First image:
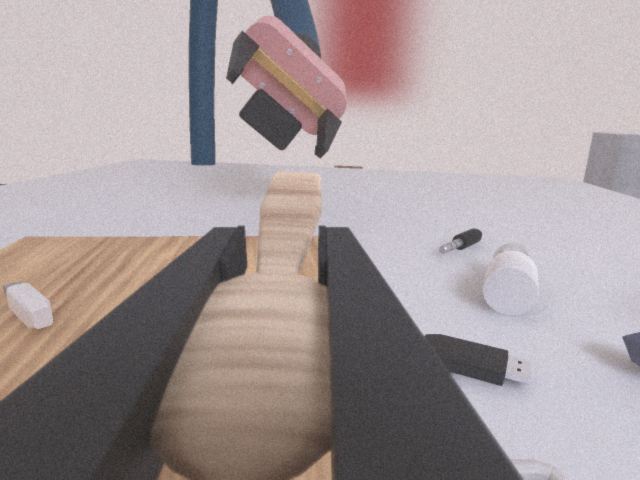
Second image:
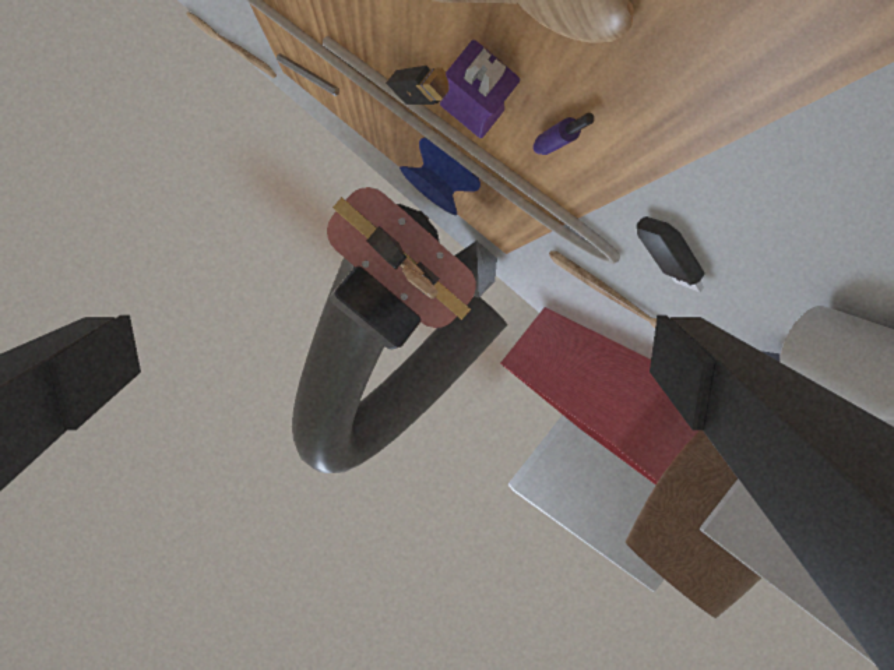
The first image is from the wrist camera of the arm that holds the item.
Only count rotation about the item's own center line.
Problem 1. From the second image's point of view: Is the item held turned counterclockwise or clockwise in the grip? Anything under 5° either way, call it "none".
none
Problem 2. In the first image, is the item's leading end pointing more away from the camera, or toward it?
Away
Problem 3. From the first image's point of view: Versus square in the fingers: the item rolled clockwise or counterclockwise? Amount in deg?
Clockwise, 3°
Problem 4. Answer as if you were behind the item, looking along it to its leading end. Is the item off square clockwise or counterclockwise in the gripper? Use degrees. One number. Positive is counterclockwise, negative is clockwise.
-3
